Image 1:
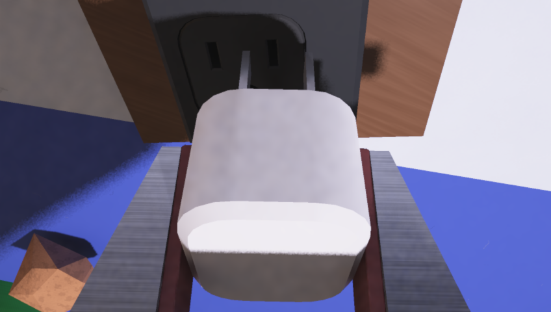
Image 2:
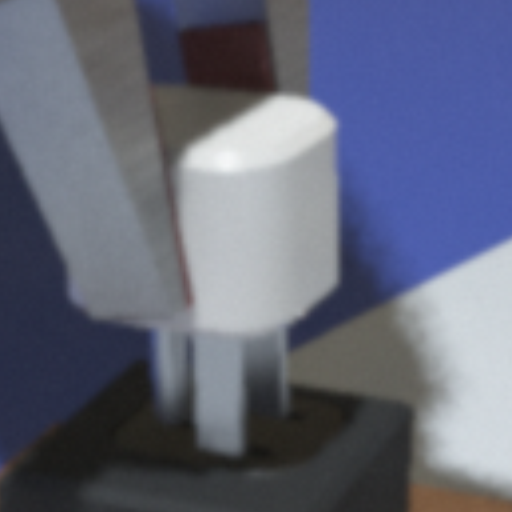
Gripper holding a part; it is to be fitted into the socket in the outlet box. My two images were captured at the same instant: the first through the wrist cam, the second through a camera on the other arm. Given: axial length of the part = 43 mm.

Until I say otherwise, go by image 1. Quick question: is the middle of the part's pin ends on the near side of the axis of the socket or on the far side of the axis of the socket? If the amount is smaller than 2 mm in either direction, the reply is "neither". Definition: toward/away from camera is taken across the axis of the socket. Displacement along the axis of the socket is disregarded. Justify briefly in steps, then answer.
Image 1: leading end at (277, 81), socket at (246, 74)
Image 2: leading end at (210, 426), socket at (229, 425)
Let g be the gap along the axis, d the offset away from image 1's camera, and s the offset to the right in image 1
s ≈ 6.9 mm
In image 1 it looks 0.5 mm out along the axis: 0.63 g + 0.78 d - 0.04 s = 0.5
In image 2 it looks -0.2 mm out along the axis: 0.91 g + 0.22 d - 0.35 s = -0.2
Solving: g = 2.7 mm, d = -1.2 mm
Answer: neither

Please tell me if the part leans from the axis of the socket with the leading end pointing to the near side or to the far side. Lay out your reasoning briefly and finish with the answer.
Leading end at (277, 81)
30 mm back along its center line: (274, 197)
If it were straight, that would be at (271, 194)
The difference has a component of 3.0 px to the far side
At about 3.34 px/mm, that's 3.0 / 3.34 = 0.9 mm
Its tail end leans asin(0.9 / 30) = 2° that way, so its leading end points to the near side
Answer: Near side

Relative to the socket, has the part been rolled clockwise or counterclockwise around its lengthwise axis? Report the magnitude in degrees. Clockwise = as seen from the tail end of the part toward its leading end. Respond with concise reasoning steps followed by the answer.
Across its leading end, its midline runs from (244, 80) to (309, 82)
Matched to the socket, that would run from (244, 82) to (309, 79)
So it's rolled about 5° clockwise
Answer: 5 degrees clockwise

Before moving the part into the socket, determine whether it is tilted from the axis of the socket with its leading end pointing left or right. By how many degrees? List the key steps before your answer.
Leading end at (277, 81)
30 mm back along its center line: (274, 197)
If it were straight, that would be at (271, 194)
The difference has a component of 3.0 px right
At about 5.78 px/mm, that's 3.0 / 5.78 = 0.5 mm
Its tail end leans asin(0.5 / 30) = 1° that way, so its leading end points left
Answer: 1 degree left
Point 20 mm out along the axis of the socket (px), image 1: (238, 140)
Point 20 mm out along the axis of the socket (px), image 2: (229, 290)
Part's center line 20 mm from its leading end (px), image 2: (204, 288)
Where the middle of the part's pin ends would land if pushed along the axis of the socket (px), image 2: (210, 445)
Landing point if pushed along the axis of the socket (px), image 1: (277, 73)

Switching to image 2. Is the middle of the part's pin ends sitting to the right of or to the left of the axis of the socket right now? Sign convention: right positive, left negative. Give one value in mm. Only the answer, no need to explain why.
-2.7
